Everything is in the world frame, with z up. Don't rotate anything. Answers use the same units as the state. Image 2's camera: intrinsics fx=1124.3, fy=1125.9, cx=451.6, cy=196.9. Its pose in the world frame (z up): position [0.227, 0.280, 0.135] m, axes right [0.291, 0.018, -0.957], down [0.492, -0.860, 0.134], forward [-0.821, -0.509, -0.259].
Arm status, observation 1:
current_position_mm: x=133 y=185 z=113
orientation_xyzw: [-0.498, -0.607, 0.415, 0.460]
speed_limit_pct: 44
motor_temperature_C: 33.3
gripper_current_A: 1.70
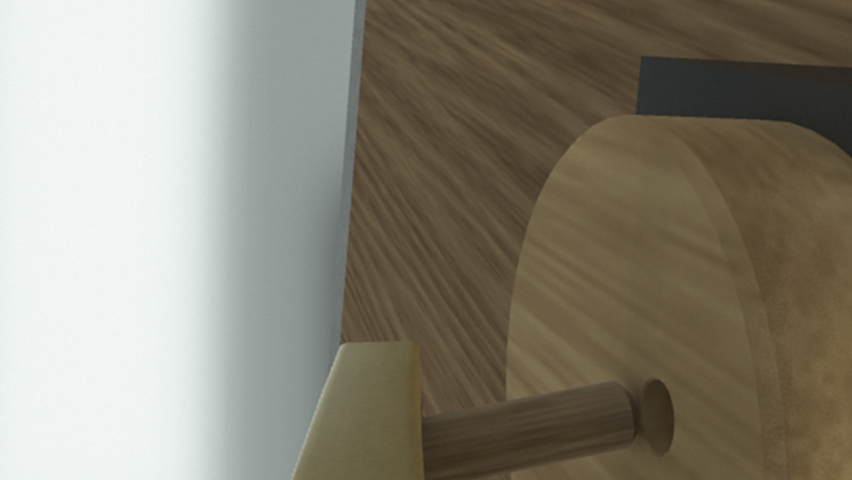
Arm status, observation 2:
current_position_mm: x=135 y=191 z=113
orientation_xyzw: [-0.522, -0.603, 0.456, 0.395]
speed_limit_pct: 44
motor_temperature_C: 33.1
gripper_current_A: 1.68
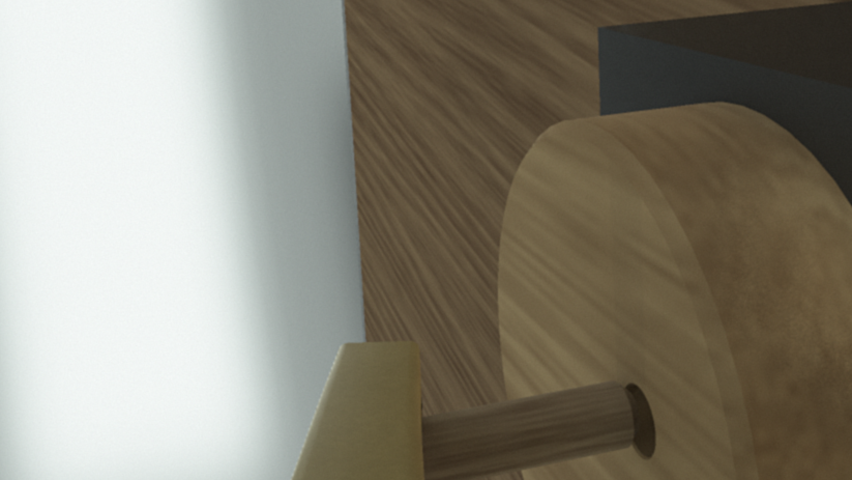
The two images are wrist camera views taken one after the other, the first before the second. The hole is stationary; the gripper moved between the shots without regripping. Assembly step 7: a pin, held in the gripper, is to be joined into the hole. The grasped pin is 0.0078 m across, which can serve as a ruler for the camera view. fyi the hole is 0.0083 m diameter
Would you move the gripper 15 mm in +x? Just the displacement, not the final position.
x=15 y=0 z=0

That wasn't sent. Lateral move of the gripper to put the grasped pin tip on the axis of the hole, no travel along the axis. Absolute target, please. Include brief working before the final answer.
Now at x=135 y=191 z=113
Move by x=2 y=0 z=0
x: 135 + 2 = 137
y: 191 + 0 = 191
z: 113 + 0 = 113
So: x=137 y=191 z=113

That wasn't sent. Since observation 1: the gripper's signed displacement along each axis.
x=2 y=6 z=0

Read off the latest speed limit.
44%
